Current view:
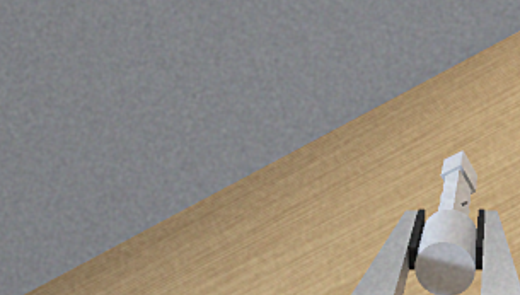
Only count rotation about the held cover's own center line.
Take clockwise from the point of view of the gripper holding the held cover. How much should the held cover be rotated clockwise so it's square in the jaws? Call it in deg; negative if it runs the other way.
27

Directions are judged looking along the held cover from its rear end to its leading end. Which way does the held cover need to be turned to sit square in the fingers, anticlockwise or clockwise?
Clockwise

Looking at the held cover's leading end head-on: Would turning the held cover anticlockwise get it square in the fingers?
Yes
